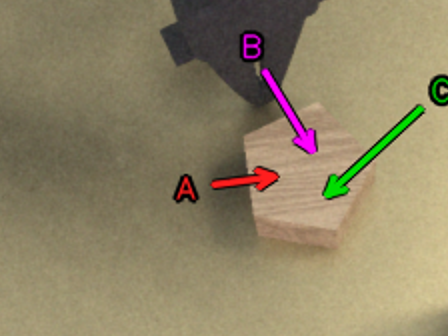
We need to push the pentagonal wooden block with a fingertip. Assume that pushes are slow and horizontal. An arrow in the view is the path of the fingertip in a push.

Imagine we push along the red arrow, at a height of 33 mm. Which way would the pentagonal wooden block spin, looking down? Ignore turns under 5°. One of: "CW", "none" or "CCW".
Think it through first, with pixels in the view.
The push goes from (214, 184) to (274, 176).
In the view, it goes mostly right.
The center of mass is at (306, 179). Projected to the push's height, it's at (306, 172).
The push's line passes through the center of mass.
Pushing right, through the center of mass, slides it with almost no turn.
Answer: none
